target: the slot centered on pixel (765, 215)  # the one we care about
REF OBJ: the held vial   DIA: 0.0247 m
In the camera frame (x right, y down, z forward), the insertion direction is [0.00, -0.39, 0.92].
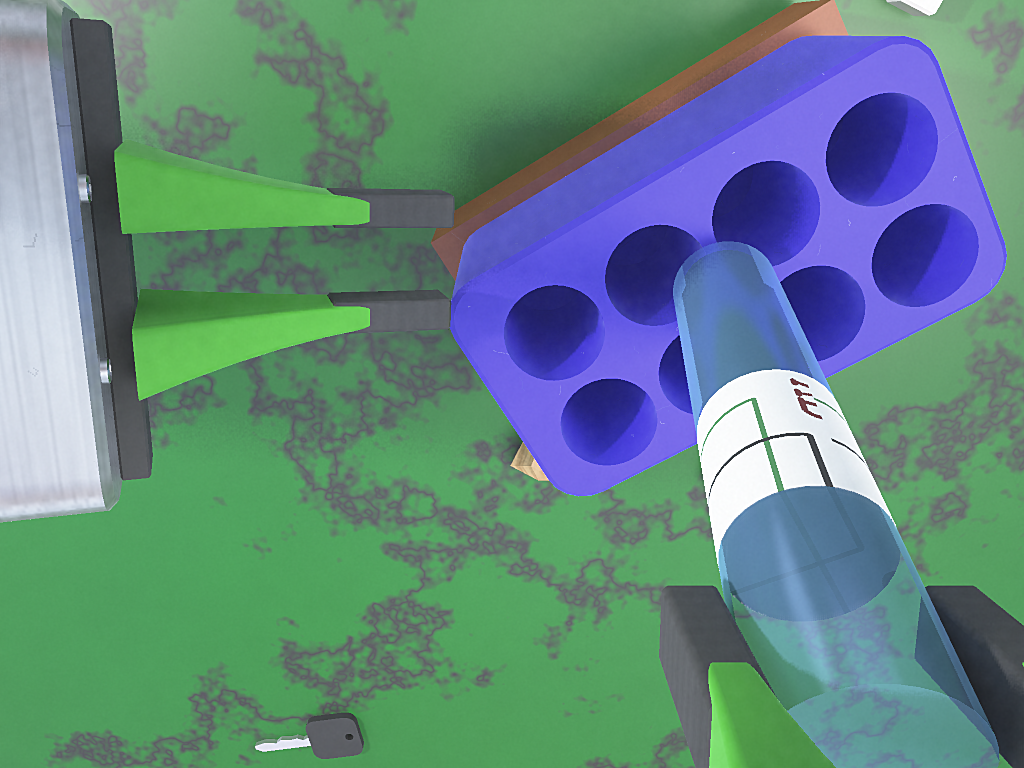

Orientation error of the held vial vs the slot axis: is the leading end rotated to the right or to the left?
Right
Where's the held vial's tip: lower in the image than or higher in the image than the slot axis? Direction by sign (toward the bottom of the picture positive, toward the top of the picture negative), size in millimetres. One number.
17.3
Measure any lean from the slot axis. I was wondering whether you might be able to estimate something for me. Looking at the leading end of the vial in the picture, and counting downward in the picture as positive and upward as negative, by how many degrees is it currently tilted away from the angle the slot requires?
-6°
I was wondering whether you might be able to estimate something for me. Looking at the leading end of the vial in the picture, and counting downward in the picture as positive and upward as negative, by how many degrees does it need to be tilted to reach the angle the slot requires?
+6°
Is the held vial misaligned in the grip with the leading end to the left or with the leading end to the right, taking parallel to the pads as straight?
Right
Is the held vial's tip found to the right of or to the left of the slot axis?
Left
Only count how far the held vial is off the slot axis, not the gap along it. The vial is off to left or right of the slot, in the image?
Left
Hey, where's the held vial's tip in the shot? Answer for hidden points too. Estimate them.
(723, 288)
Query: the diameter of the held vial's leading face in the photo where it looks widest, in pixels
94 px
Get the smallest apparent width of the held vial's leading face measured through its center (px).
82 px
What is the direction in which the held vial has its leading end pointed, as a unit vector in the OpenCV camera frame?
[0.11, -0.48, 0.87]
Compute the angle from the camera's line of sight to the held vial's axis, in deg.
24 degrees
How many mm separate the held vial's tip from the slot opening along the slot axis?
2.7 mm
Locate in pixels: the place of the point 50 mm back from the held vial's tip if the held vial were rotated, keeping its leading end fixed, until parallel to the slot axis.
(786, 362)
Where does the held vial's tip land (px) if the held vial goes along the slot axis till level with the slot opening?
(721, 284)
